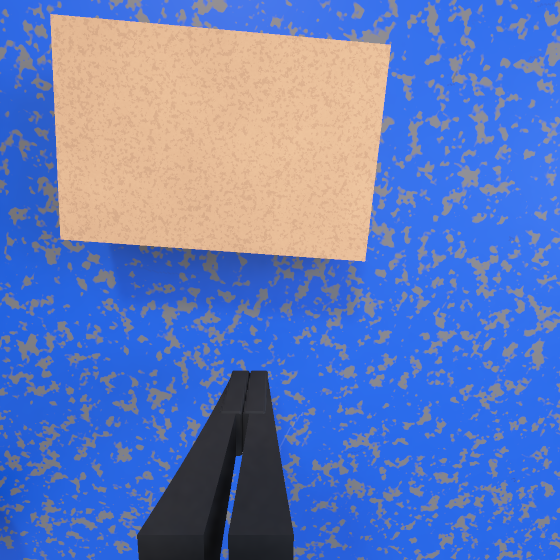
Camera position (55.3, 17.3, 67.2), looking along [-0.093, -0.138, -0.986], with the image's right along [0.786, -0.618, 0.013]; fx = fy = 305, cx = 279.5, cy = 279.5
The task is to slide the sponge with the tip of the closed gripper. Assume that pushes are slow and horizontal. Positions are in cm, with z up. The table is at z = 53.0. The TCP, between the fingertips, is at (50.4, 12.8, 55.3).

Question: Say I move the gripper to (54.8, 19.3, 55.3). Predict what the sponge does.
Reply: It slides along with almost no turn.

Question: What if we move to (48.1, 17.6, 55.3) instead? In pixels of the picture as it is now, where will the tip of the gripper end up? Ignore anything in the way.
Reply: (130, 333)

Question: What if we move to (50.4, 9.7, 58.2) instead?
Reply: (300, 498)

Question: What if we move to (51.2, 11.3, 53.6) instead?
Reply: (286, 382)
